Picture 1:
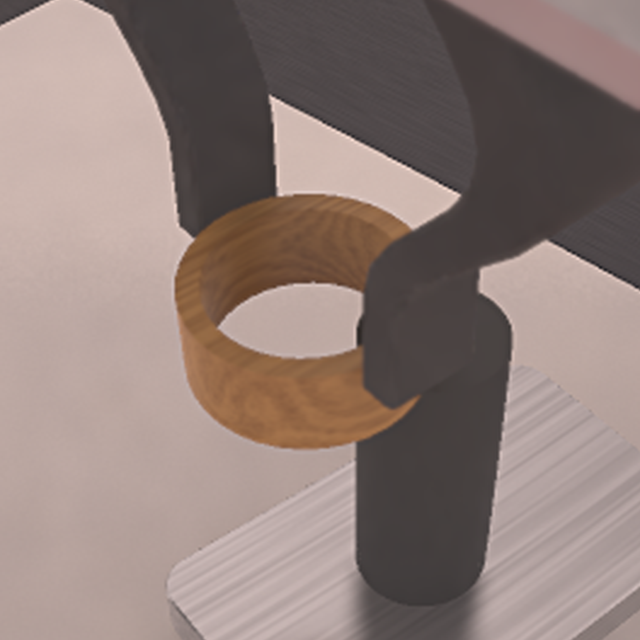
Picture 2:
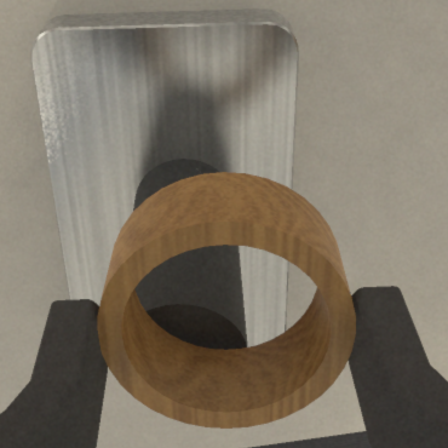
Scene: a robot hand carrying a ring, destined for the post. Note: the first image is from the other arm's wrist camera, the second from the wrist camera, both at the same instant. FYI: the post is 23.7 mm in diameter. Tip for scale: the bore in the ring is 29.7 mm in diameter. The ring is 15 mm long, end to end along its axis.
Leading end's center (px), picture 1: (308,353)
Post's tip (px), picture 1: (434,334)
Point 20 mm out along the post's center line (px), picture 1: (439,232)
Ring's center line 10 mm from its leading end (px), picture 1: (306,305)
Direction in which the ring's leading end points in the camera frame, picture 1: [0.07, 0.75, 0.66]
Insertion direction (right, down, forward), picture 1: [0.06, 0.78, 0.63]
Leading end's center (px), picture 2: (225,276)
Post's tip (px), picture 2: (180,358)
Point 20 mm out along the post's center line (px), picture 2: (178,445)
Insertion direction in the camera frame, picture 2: [-0.01, -0.57, 0.82]
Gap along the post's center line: 0.8 mm
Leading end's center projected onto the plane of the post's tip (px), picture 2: (225,273)
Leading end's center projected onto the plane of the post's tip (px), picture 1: (308,357)

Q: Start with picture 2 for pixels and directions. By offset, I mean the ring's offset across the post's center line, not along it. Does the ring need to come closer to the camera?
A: No.

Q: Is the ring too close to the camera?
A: Yes.

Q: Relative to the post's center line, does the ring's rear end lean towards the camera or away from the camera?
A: Towards

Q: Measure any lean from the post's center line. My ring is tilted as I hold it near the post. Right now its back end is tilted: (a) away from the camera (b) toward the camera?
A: b

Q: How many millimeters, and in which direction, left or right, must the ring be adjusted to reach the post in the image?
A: 7.6 mm, left

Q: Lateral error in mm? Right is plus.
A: 7.6 mm

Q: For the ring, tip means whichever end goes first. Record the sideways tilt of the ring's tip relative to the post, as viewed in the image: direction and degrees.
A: Right, 2°

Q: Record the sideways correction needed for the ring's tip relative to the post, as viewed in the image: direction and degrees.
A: Left, 2°

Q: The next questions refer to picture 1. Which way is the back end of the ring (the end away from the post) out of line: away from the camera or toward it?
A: Toward it

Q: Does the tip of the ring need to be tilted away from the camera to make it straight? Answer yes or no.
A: no
